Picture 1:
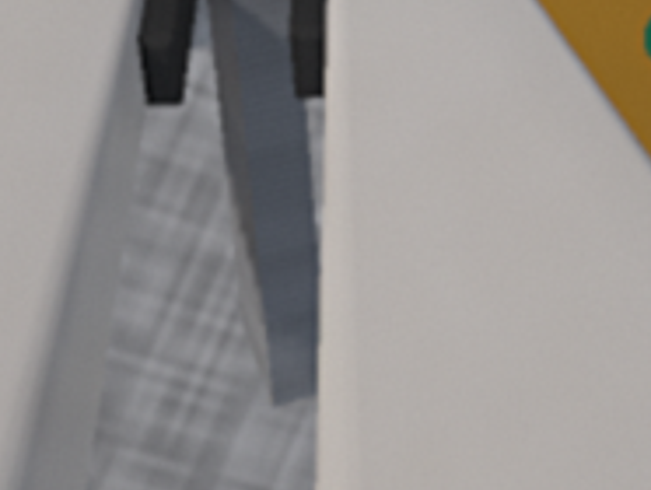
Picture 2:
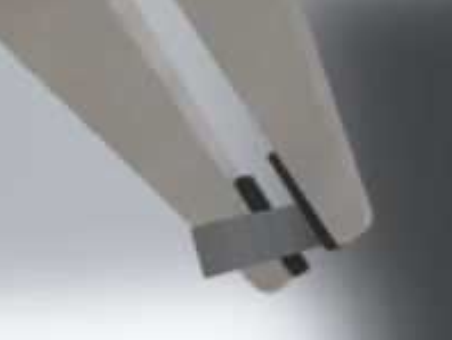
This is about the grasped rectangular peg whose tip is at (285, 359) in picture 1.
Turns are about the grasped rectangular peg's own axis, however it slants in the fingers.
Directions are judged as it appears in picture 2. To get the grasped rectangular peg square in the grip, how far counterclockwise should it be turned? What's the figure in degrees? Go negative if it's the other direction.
18
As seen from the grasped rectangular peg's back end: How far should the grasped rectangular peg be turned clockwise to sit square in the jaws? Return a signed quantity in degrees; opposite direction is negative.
18
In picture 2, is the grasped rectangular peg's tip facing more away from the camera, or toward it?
toward
